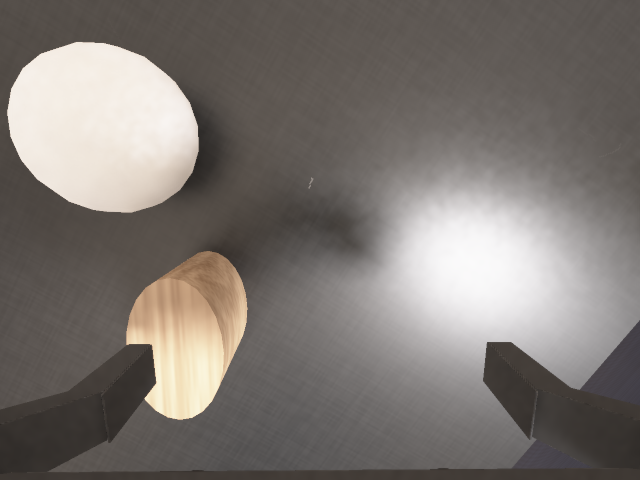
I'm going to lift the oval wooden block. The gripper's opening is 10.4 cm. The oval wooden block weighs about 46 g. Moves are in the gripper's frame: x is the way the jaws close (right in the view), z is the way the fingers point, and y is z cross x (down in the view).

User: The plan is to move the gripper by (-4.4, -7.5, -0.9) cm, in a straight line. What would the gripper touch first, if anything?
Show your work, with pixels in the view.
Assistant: Path of the gripper's tip: (319, 362) to (136, 106)
Height above the table: 6.7 cm to 7.6 cm
Nothing is in the way.
Answer: Nothing
